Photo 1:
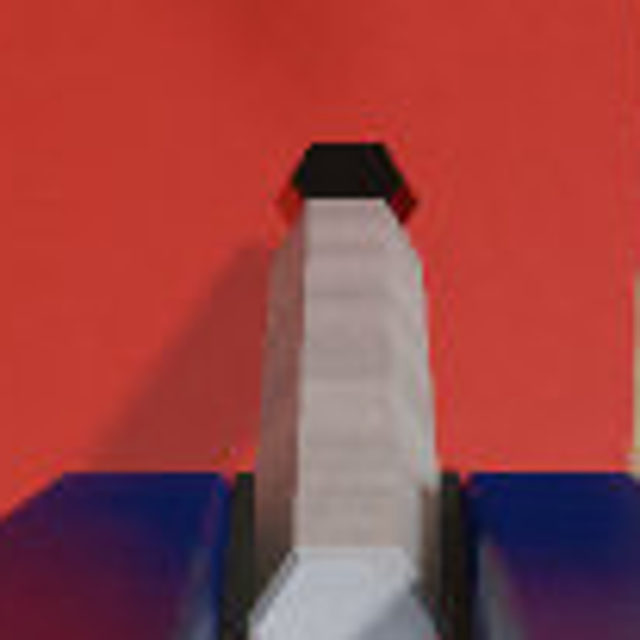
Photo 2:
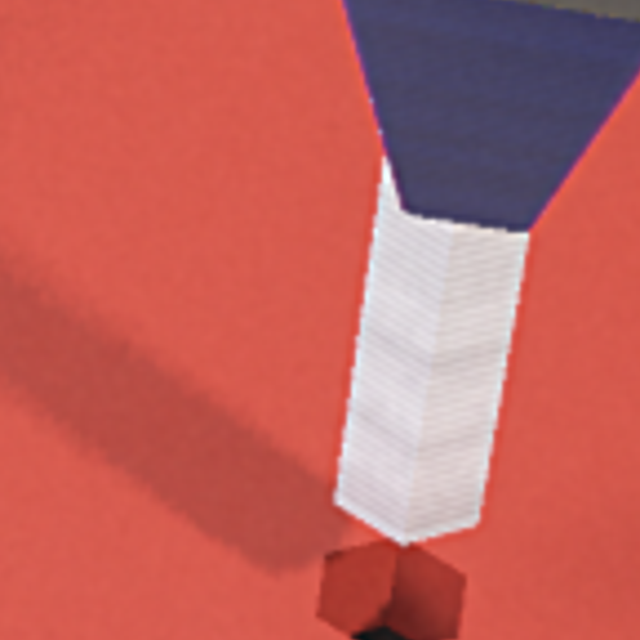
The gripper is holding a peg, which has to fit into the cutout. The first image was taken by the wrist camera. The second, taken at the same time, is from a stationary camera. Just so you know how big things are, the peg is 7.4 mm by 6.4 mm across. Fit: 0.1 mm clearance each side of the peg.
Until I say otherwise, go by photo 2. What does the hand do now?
It's lined up and straight, so guide it straight in.
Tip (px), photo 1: (346, 257)
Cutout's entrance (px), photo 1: (346, 202)
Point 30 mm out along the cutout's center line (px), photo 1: (346, 469)
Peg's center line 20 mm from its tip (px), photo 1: (346, 442)
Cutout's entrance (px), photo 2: (392, 596)
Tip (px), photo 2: (409, 488)
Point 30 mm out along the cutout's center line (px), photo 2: (466, 134)
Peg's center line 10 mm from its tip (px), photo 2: (433, 336)
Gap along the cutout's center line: 8 mm
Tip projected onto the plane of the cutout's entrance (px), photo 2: (392, 596)
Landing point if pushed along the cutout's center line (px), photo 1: (346, 202)
